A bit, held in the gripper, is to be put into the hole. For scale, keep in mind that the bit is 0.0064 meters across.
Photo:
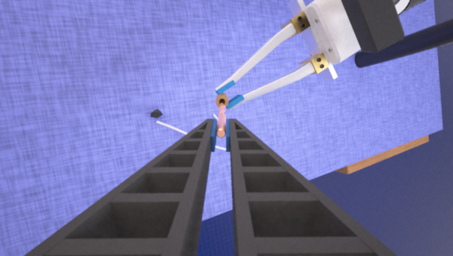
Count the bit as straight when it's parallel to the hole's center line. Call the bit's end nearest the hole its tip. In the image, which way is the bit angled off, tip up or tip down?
Tip up
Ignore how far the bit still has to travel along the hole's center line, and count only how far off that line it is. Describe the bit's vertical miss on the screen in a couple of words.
Too far down
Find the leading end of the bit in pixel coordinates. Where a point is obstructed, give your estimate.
(222, 105)
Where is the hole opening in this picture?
(222, 101)
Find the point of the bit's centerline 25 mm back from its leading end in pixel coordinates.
(222, 111)
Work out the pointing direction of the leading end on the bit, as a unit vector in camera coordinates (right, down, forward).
[0.00, -0.32, 0.95]
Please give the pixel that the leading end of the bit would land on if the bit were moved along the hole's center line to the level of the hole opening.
(222, 105)
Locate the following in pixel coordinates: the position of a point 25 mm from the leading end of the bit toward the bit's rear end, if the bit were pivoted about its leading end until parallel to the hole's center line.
(222, 110)
